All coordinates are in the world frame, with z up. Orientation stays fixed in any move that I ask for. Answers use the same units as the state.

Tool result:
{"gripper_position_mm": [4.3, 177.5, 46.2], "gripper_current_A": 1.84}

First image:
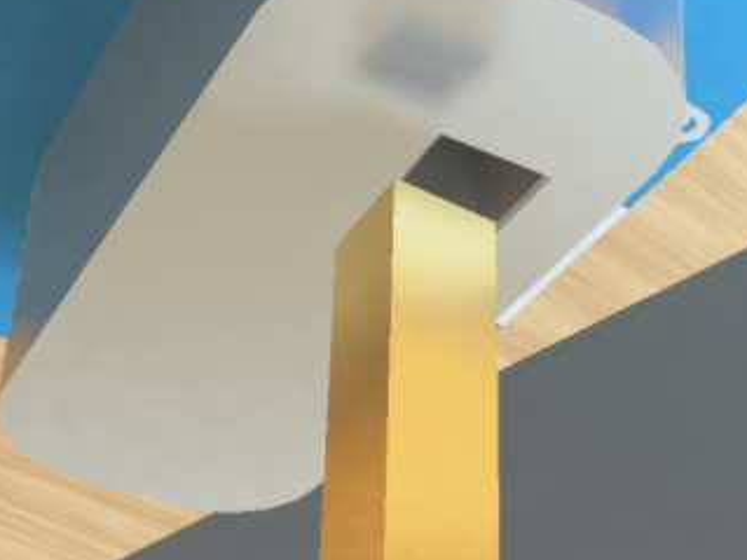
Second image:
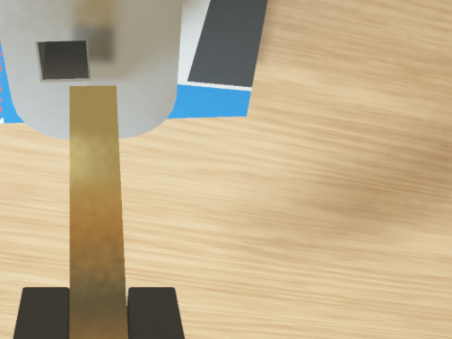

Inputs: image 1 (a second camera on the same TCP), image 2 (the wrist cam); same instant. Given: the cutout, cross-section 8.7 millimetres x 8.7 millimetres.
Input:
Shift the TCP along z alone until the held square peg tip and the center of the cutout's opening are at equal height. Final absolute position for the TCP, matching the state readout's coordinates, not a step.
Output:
[4.3, 177.5, 38.5]
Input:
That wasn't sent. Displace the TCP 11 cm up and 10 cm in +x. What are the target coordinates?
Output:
[104.3, 177.5, 156.2]
